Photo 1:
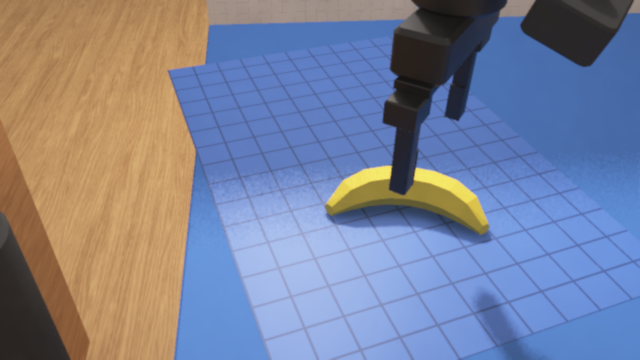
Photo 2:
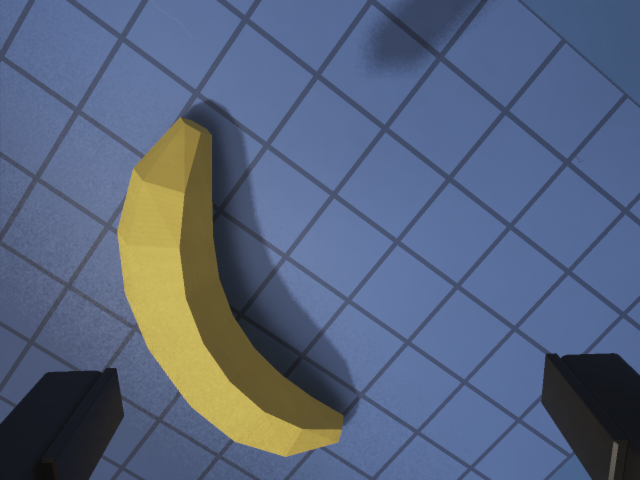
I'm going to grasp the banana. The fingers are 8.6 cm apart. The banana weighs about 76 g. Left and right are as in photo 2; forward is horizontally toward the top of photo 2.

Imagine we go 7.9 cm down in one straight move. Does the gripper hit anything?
Yes
